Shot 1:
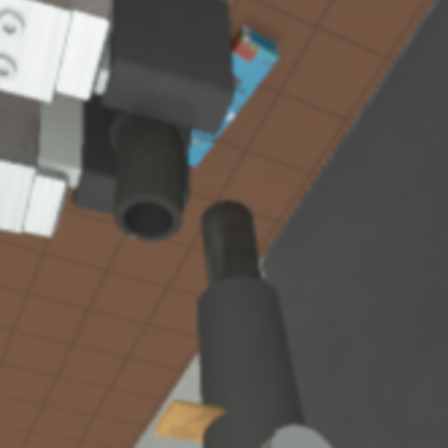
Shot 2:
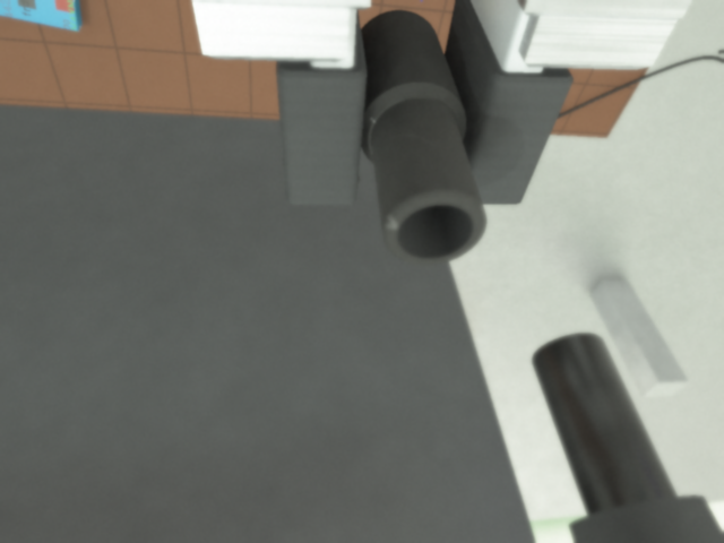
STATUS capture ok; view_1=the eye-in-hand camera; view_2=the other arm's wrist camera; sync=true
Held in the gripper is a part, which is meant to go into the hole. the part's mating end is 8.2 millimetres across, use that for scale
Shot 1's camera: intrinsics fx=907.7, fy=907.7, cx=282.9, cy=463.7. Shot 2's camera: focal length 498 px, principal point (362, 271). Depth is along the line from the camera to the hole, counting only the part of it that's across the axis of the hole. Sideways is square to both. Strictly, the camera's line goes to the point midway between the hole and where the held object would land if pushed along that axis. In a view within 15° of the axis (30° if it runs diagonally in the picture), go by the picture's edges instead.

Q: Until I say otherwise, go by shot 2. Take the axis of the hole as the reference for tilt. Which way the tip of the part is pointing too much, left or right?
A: It points too much to the left.
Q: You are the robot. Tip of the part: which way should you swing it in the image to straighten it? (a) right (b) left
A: a
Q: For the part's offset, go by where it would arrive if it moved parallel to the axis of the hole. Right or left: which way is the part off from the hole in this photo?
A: It's off to the right.
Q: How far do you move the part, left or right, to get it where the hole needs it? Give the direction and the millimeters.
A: 9.8 mm left
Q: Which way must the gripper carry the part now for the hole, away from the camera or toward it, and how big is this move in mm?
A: Toward the camera, 14.3 mm.
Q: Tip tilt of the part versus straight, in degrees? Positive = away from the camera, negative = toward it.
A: -5°
